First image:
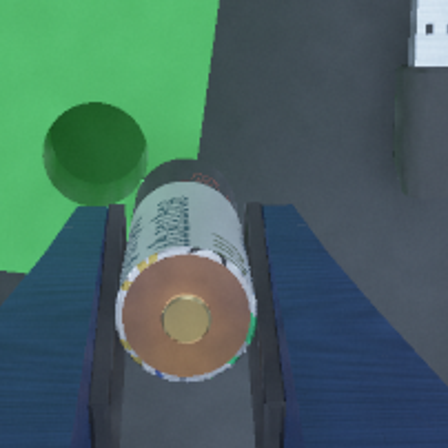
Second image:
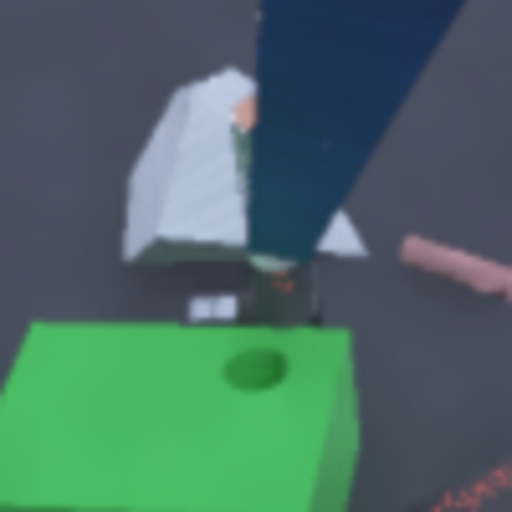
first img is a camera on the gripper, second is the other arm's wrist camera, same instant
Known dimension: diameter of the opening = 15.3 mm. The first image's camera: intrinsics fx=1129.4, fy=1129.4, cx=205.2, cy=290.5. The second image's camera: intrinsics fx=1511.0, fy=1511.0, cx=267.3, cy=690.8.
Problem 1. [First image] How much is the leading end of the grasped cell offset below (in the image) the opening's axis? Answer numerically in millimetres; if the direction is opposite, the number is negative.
7
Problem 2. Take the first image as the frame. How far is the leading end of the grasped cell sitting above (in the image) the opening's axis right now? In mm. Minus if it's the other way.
-7
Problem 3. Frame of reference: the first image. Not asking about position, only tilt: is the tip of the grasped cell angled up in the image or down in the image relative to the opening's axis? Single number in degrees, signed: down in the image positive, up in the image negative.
-1
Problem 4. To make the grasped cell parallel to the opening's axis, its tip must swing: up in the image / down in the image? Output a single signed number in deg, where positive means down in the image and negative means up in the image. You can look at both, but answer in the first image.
1
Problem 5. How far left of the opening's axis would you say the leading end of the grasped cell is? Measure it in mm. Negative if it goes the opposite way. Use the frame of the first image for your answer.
-13
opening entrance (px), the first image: (95, 155)
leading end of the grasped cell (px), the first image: (185, 207)
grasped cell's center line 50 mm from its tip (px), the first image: (186, 316)
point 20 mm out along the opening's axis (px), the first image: (91, 178)
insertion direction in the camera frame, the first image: [-0.07, -0.26, 0.96]
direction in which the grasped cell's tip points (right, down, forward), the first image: [-0.02, -0.29, 0.96]
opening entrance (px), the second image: (256, 369)
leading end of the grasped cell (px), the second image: (285, 310)
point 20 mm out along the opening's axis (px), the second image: (245, 294)
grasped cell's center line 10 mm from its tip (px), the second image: (281, 274)
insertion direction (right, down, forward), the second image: [0.11, 0.63, 0.77]
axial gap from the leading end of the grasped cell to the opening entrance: 6 mm
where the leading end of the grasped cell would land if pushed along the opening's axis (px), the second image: (288, 331)
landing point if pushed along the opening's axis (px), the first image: (183, 199)
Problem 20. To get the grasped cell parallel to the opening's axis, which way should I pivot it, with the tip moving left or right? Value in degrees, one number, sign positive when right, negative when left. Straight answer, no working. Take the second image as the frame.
1
